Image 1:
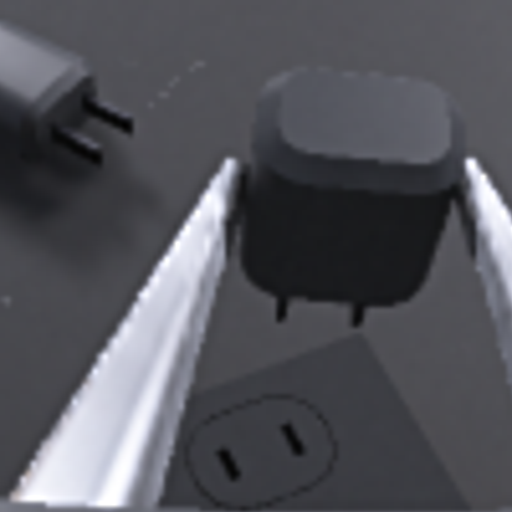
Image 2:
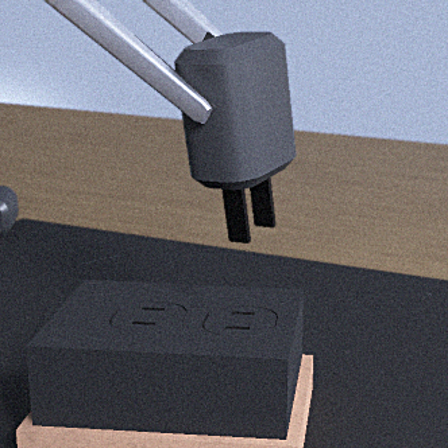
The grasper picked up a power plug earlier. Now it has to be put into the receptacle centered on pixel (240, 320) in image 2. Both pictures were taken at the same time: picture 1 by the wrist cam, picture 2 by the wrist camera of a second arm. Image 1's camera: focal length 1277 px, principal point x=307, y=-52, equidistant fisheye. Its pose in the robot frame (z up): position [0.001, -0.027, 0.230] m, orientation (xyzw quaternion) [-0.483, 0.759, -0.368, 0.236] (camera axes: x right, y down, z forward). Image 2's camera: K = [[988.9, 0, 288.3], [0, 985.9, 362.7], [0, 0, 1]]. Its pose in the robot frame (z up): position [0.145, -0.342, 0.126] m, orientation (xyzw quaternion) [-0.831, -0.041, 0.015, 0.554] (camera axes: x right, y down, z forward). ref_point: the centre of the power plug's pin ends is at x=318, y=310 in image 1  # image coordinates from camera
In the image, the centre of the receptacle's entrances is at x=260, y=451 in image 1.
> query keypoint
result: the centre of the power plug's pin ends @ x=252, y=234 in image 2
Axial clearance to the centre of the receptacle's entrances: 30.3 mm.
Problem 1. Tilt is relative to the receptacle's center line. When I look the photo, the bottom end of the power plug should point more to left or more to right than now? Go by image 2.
left
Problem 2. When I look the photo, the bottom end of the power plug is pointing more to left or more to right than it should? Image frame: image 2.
right
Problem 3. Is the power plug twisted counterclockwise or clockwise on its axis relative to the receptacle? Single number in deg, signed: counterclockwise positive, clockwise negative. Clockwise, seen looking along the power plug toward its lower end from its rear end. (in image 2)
-26
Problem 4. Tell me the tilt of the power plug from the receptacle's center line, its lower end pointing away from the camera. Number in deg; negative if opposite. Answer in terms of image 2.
4
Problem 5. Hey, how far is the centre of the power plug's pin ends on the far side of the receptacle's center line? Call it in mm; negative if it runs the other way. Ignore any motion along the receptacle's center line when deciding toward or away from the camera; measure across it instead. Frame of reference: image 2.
-14
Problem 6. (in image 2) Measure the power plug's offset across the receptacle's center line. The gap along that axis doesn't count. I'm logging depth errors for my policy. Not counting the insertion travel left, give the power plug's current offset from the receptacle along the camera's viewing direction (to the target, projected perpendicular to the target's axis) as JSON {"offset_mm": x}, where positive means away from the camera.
{"offset_mm": -14}
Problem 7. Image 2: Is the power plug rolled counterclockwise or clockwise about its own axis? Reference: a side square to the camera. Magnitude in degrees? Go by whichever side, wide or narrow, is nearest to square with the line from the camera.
Clockwise, 35 degrees
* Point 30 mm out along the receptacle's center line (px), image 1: x=255, y=362
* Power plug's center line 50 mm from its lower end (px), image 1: x=364, y=121
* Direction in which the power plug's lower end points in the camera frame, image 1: [-0.12, 0.74, 0.67]
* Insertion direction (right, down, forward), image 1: [0.00, 0.79, 0.62]
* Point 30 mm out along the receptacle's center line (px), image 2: x=240, y=221
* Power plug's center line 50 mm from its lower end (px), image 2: x=229, y=45
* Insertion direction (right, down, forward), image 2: [-0.02, 0.92, 0.39]
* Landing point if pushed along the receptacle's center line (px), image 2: x=252, y=337
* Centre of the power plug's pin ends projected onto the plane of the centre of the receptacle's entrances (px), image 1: x=317, y=403
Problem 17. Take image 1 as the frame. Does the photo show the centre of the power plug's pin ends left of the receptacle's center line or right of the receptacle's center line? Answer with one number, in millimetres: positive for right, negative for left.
11
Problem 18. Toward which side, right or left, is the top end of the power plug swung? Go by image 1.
right
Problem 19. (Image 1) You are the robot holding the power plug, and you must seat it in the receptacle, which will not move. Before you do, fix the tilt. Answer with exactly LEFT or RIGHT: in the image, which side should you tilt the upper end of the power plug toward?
LEFT
